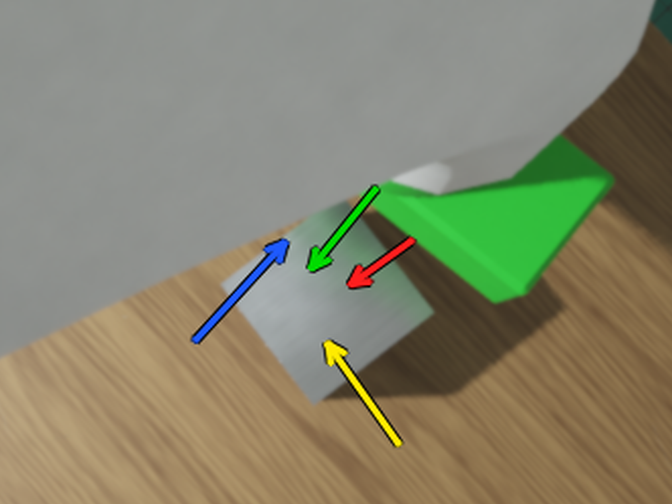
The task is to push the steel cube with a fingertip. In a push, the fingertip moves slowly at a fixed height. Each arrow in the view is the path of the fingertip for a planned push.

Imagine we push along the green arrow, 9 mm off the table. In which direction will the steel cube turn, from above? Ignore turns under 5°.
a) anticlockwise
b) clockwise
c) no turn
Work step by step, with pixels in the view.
The push goes from (375, 189) to (311, 267).
In the view, it goes mostly down.
The center of mass is at (324, 303).
The push's line passes left of the center of mass.
Pushing down, left of the center of mass, turns it counterclockwise.
Answer: a
